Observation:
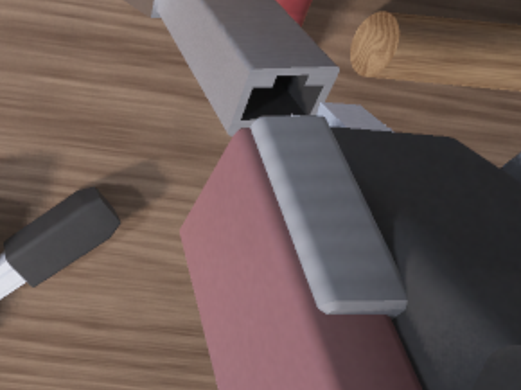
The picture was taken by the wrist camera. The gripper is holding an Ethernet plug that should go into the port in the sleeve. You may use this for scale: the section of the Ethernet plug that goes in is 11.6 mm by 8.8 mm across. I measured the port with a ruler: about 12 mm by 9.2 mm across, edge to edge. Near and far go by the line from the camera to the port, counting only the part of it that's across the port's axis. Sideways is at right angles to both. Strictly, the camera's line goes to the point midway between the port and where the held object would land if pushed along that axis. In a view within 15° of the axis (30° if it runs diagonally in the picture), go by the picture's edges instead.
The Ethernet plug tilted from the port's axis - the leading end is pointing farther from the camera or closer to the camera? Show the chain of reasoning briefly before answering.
If it were straight, the Ethernet plug would be seen about 49° from end-on
It's seen about 25° from end-on
Its rear end leans 49 - 25 = 24° closer to the camera, so its leading end points farther from the camera
=> farther
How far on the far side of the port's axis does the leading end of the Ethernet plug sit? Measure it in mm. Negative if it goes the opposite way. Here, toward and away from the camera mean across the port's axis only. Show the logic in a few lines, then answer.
Leading end at (329, 139), port at (281, 103)
Gap along the axis ≈ 16.6 mm
Pushed straight in, it lands at (280, 77)
Its miss has a component of 22.5 px closer to the camera
Scale that way ≈ 4.28 px/mm
Offset = 22.5 / 4.28 = 5.3 mm
=> -5.3
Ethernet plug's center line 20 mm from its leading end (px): (381, 196)
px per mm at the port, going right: 6.5
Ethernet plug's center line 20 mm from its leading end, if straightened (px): (410, 243)
